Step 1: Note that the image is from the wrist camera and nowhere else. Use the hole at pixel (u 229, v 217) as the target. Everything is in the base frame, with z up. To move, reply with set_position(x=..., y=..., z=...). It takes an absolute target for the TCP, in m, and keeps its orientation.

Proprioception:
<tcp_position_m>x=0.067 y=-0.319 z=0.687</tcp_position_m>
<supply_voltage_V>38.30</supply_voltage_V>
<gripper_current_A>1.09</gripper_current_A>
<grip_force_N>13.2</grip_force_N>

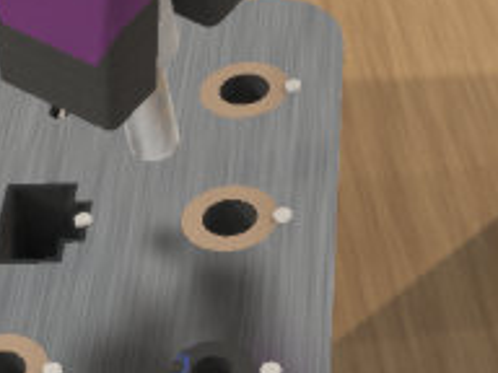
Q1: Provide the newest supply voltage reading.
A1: 38.30 V
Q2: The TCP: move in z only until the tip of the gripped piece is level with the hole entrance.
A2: set_position(x=0.067, y=-0.319, z=0.681)
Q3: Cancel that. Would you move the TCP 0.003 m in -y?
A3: set_position(x=0.067, y=-0.322, z=0.687)
